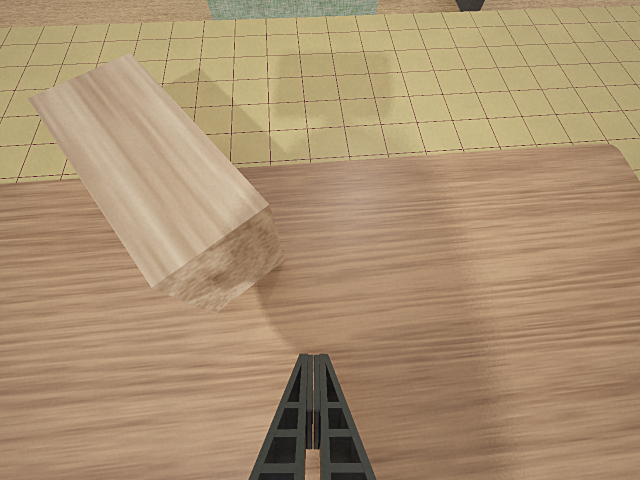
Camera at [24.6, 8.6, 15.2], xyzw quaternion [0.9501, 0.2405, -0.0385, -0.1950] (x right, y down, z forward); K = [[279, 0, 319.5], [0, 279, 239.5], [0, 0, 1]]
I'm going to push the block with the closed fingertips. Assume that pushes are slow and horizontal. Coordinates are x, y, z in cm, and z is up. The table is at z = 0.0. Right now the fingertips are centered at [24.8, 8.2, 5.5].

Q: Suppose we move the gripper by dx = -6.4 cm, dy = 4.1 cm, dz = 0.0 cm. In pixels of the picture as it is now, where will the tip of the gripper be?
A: [224, 191]

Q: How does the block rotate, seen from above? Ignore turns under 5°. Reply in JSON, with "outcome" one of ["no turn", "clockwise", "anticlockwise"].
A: {"outcome": "anticlockwise"}

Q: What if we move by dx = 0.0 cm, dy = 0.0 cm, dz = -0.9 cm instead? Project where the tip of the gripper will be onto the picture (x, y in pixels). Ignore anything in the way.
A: [313, 370]

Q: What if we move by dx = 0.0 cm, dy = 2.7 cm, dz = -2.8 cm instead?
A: [342, 308]

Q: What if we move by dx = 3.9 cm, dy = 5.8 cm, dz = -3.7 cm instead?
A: [441, 294]

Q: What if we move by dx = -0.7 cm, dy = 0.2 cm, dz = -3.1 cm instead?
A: [300, 354]

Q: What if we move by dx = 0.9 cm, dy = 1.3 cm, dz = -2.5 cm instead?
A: [347, 350]

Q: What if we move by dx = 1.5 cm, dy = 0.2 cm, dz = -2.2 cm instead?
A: [350, 383]

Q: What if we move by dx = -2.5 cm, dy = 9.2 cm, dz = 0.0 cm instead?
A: [363, 140]
